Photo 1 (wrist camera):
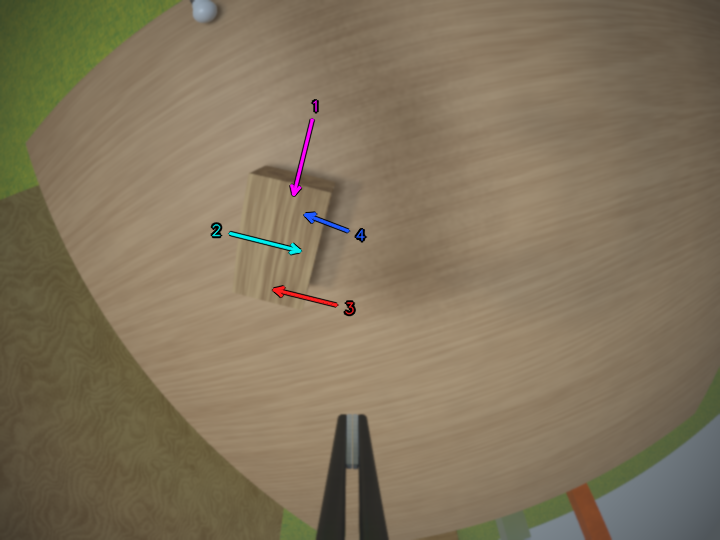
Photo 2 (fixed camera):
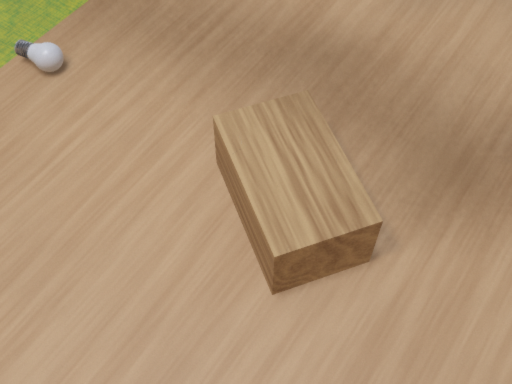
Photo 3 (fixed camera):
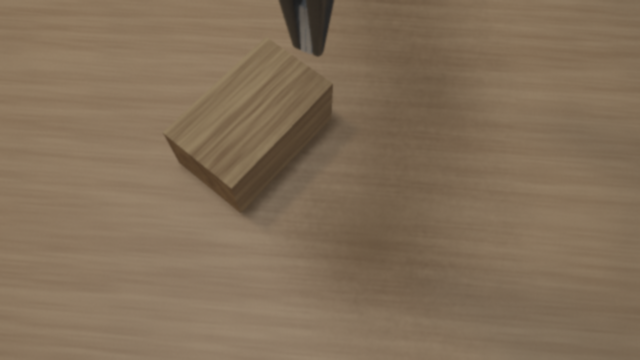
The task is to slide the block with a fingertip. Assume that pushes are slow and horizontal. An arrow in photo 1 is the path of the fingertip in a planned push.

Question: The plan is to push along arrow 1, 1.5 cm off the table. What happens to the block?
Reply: It slides along with almost no turn.
